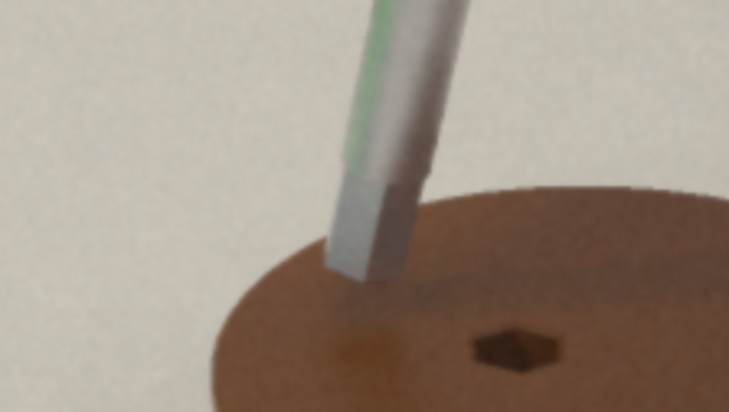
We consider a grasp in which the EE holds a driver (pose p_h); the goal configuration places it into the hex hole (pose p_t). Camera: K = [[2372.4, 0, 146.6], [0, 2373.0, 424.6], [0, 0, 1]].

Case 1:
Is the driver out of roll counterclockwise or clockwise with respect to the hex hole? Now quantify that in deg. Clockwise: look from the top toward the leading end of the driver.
0°
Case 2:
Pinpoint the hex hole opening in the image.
(517, 346)
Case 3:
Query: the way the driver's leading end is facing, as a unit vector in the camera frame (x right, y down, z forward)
[-0.15, 0.84, 0.53]
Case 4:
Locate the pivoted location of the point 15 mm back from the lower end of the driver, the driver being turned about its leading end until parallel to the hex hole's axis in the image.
(361, 108)
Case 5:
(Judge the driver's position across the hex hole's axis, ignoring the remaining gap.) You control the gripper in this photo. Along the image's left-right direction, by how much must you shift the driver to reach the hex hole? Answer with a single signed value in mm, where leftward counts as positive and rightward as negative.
-13 mm
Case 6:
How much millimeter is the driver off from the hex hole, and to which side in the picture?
13 mm to the left
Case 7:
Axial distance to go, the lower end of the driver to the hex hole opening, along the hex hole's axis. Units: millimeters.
4 mm
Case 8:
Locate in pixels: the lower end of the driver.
(362, 266)
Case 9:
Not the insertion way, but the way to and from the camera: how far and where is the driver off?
7 mm too far from the camera
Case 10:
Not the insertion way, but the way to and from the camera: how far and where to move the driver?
7 mm closer to the camera
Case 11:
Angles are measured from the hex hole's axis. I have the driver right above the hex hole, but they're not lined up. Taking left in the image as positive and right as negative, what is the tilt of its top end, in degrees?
-12°
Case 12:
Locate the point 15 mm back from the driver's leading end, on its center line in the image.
(397, 111)
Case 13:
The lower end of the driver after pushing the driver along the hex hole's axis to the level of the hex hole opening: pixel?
(362, 307)
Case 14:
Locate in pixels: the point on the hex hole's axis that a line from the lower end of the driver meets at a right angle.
(518, 304)
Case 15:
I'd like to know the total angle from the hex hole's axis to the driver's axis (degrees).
12
